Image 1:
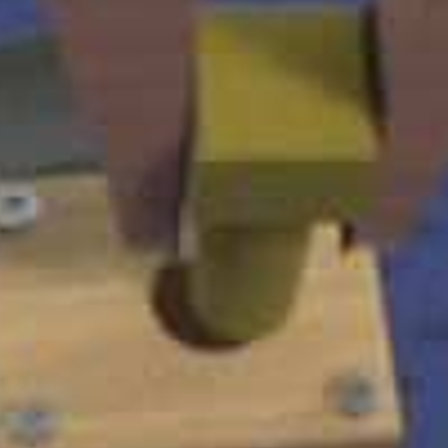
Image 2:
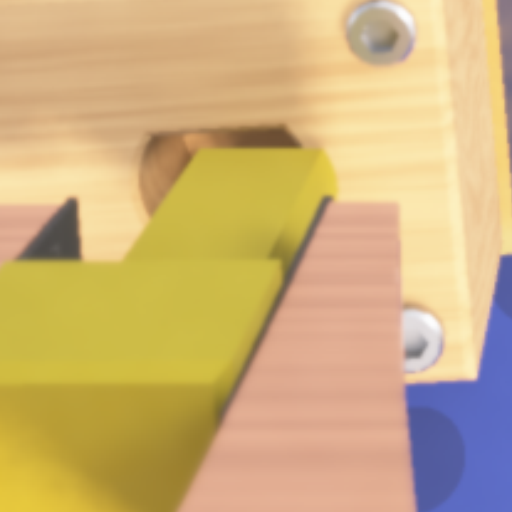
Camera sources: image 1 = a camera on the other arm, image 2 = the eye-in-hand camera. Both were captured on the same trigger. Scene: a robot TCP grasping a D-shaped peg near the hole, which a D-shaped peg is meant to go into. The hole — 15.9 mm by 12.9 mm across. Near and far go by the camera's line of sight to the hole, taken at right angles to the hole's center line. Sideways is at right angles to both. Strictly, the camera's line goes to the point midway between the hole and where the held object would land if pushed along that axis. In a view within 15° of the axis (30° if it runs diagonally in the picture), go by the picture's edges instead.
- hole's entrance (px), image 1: [212, 294]
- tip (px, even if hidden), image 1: [243, 293]
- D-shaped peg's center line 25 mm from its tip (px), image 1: [259, 199]
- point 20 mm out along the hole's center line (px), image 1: [222, 220]
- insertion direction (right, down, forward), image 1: [-0.11, 0.33, 0.94]
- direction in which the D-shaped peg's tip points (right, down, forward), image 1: [-0.11, 0.33, 0.94]
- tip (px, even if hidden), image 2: [264, 186]
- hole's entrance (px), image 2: [221, 185]
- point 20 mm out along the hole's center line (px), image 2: [160, 281]
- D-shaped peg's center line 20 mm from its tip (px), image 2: [210, 282]
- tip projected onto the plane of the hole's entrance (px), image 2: [265, 185]
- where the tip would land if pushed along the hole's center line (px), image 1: [243, 293]
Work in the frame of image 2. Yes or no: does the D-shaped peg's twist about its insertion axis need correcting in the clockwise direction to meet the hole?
No
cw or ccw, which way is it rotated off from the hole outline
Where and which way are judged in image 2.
cw
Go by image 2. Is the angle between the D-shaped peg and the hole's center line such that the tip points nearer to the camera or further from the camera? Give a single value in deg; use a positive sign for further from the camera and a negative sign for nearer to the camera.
0
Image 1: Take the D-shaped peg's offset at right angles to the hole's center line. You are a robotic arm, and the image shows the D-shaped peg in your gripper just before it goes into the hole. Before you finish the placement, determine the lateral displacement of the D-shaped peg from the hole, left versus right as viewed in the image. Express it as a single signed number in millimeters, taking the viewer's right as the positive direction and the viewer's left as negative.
+4.0 mm
